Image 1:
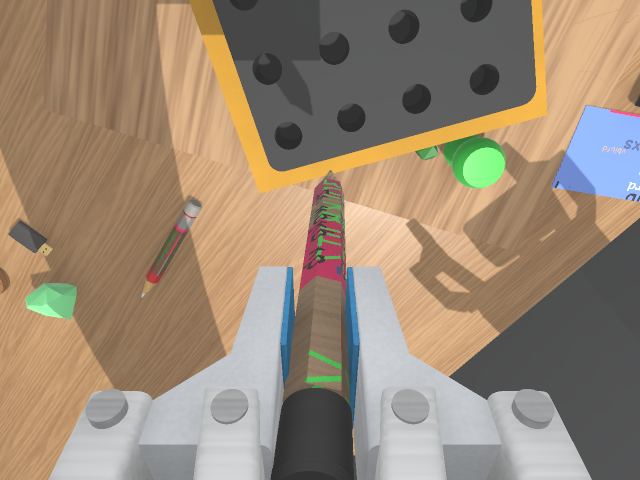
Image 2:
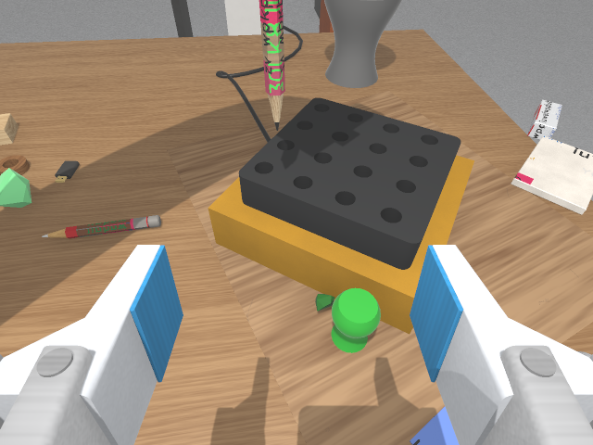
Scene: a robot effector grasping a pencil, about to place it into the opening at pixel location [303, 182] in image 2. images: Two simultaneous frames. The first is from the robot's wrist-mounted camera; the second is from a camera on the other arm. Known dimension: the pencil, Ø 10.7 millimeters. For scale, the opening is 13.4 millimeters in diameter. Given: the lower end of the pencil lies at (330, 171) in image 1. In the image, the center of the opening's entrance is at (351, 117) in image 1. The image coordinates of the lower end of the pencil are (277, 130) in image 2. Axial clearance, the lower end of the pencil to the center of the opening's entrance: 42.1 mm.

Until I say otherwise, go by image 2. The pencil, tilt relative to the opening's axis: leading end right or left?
right
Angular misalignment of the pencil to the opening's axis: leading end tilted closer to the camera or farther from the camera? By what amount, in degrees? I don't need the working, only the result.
1.7 degrees closer
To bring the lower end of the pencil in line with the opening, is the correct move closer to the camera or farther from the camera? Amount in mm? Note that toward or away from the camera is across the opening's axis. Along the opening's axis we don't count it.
2 mm farther
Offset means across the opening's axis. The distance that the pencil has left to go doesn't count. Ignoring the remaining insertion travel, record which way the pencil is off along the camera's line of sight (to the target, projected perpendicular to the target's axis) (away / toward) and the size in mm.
Toward, 2 mm
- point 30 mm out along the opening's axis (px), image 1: (356, 132)
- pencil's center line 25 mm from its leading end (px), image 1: (329, 193)
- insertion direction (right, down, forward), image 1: [0.00, -0.45, 0.89]
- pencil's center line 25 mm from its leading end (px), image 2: (275, 89)
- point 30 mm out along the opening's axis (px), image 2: (304, 145)
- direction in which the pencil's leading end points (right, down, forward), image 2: [0.01, 0.70, 0.72]
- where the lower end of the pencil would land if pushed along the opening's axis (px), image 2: (278, 183)
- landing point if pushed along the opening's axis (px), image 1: (328, 145)
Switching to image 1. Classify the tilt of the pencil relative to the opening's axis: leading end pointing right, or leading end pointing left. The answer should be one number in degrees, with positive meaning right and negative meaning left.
+2.3
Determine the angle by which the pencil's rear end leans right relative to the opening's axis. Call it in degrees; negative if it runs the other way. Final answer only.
-2.3
